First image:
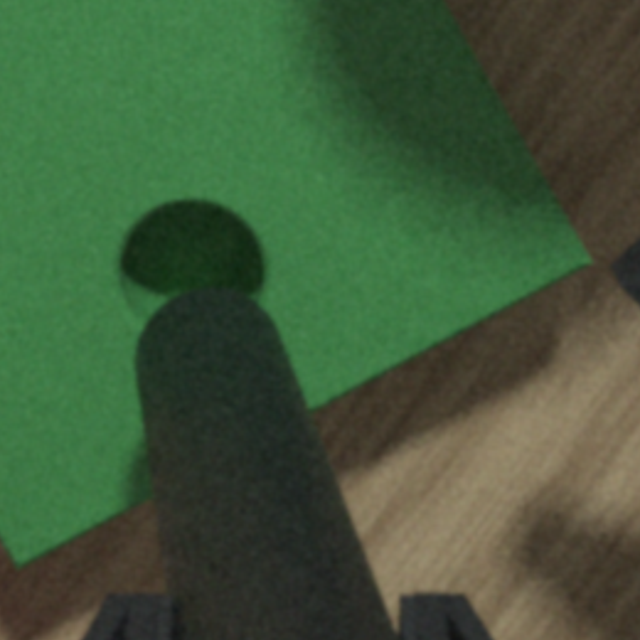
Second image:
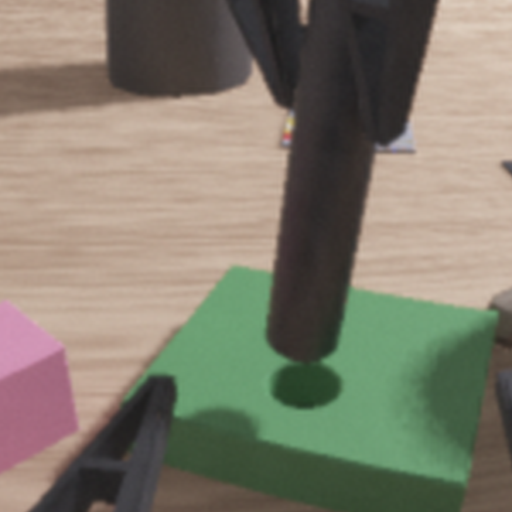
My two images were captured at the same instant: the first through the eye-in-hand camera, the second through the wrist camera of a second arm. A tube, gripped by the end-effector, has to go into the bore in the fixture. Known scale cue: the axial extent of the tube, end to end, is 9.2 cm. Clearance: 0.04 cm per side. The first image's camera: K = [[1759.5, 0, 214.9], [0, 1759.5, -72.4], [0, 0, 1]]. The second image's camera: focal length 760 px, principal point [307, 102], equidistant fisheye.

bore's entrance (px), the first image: [191, 274]
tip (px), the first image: [209, 360]
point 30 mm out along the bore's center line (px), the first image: [175, 387]
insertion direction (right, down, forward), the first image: [0.03, -0.13, 0.99]
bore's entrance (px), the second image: [303, 383]
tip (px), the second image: [301, 337]
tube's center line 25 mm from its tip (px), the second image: [319, 229]
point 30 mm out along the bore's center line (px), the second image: [308, 260]
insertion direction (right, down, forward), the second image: [-0.03, 0.95, 0.32]
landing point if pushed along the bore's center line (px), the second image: [299, 395]
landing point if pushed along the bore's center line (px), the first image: [214, 306]
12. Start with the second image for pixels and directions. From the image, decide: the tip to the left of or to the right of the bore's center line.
left
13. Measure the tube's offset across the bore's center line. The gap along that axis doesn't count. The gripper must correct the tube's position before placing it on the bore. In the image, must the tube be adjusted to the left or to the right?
To the right
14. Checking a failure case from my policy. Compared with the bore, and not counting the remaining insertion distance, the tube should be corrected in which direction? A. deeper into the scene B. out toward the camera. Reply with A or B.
A
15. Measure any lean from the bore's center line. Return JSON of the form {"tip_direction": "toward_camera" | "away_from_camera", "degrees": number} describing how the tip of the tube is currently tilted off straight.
{"tip_direction": "away_from_camera", "degrees": 5.1}
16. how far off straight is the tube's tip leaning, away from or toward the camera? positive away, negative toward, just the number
+5.1°
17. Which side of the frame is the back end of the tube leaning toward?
Right
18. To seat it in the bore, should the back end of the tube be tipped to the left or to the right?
left
